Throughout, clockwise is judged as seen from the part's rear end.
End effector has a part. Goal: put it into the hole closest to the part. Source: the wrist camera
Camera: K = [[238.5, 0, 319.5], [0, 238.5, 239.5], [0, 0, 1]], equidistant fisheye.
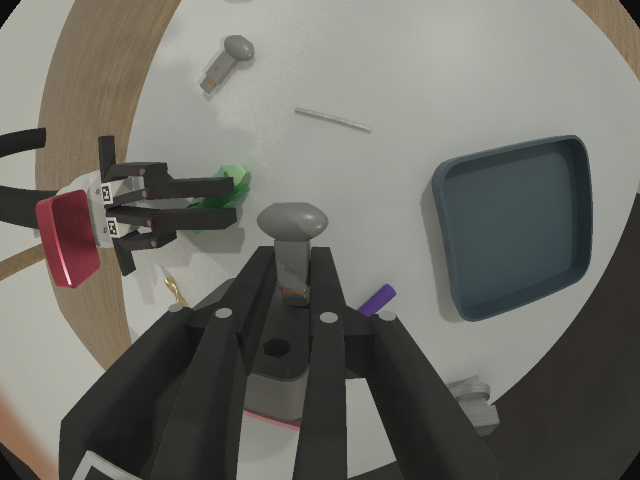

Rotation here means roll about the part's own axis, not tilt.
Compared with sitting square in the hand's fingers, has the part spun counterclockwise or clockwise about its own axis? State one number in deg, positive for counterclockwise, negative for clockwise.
-13
